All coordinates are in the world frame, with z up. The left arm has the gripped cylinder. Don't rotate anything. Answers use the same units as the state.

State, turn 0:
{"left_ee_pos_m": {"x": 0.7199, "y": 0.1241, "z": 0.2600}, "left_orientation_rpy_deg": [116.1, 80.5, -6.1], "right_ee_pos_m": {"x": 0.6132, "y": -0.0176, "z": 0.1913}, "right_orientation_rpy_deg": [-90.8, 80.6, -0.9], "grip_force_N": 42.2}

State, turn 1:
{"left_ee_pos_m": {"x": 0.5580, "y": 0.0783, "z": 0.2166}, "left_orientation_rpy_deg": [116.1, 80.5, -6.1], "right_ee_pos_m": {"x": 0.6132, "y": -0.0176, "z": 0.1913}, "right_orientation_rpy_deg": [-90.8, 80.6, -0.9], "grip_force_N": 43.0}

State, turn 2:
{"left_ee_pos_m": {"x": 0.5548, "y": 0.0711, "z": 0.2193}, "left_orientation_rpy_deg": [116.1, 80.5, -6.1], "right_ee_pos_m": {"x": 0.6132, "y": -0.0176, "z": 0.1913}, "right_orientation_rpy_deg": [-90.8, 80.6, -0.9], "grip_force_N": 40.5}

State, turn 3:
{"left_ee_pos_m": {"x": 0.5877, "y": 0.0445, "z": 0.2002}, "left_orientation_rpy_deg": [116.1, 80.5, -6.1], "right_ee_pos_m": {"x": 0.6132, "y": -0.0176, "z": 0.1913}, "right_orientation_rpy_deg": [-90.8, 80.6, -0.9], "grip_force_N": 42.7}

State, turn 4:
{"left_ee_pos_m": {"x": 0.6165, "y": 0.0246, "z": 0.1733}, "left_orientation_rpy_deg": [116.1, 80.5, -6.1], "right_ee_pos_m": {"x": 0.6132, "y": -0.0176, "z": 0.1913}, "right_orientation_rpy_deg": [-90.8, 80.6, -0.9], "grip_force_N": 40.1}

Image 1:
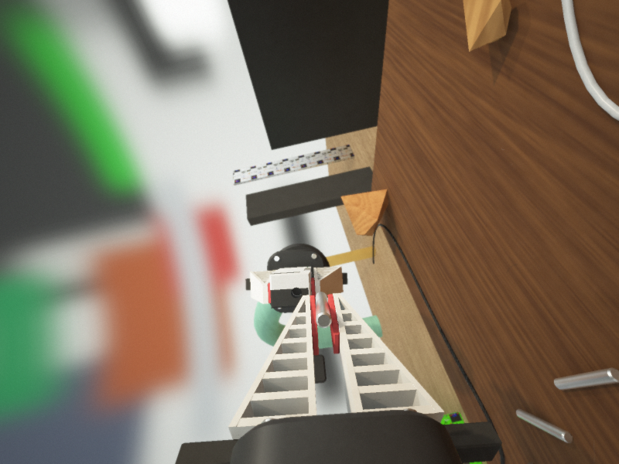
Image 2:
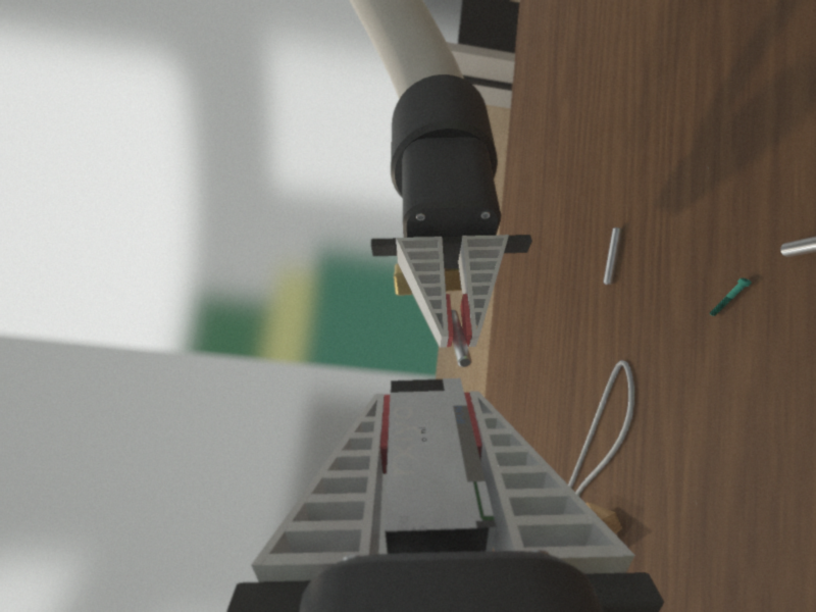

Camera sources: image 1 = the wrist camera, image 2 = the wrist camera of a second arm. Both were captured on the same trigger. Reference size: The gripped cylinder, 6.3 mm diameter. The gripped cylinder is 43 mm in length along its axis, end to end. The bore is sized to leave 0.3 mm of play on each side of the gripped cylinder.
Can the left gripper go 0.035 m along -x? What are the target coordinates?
{"x": 0.5815, "y": 0.0246, "z": 0.1733}

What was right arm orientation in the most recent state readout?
[-90.8, 80.6, -0.9]
